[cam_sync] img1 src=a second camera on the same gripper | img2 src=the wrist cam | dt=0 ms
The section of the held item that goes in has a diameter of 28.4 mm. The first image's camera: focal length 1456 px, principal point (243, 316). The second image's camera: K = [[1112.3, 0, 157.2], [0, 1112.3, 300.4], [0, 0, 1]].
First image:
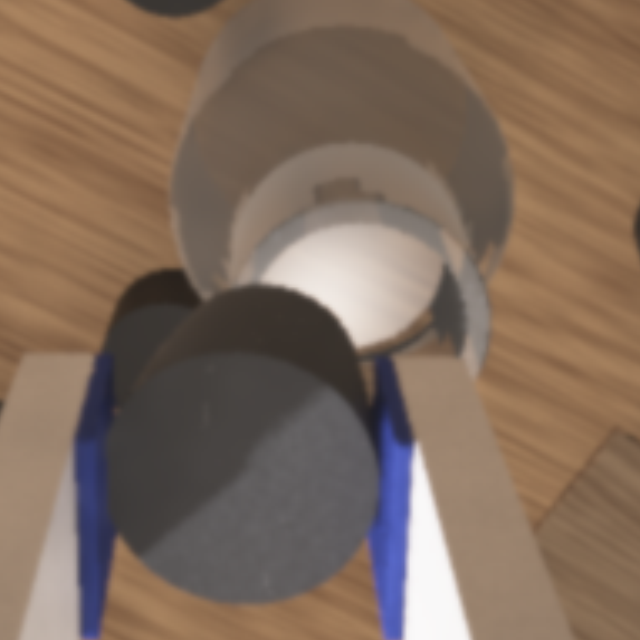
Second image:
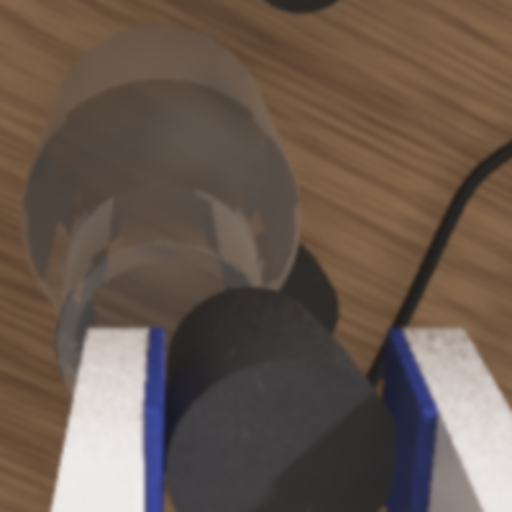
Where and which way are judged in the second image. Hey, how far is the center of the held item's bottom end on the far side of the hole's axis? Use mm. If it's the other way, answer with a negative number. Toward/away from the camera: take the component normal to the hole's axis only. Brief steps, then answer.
The second image: leading end at (245, 360), hole at (164, 346)
The first image: leading end at (264, 373), hole at (357, 328)
Let g be the gap along the axis, d the offset away from the second image's camera, and s the offset to the right in the second image
s ≈ 12.5 mm
In the second image it looks 2.5 mm out along the axis: 0.42 g + 0.9 d - 0.07 s = 2.5
In the first image it looks 4.2 mm out along the axis: 0.35 g - 0.94 d - 0.05 s = 4.2
Solving: g = 10.6 mm, d = -1.2 mm
So: -1.2
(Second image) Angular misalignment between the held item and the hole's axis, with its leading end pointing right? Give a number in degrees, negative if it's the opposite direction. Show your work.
Leading end at (245, 360)
30 mm back along its center line: (281, 460)
If it were straight, that would be at (264, 461)
The difference has a component of 17.5 px right
At about 7.82 px/mm, that's 17.5 / 7.82 = 2.2 mm
Its rear end leans asin(2.2 / 30) = 4° that way, so its leading end points left
So: -4
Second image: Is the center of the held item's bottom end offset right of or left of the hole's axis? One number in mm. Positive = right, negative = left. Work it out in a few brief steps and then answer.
Leading end at (245, 360), hole at (164, 346)
Gap along the axis ≈ 10.7 mm
Pushed straight in, it lands at (240, 331)
Its miss has a component of 76.8 px right
Scale that way ≈ 6.16 px/mm
Offset = 76.8 / 6.16 = 12.5 mm
So: 12.5
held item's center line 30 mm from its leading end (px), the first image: (239, 477)
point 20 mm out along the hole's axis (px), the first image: (365, 386)
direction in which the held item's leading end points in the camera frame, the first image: [0.10, -0.34, 0.94]
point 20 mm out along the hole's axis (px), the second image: (166, 403)
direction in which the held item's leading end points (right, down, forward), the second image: [-0.08, -0.38, 0.92]
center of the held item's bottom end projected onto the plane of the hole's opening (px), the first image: (265, 343)
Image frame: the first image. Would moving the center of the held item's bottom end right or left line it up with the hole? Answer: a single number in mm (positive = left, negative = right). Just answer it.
-12.4
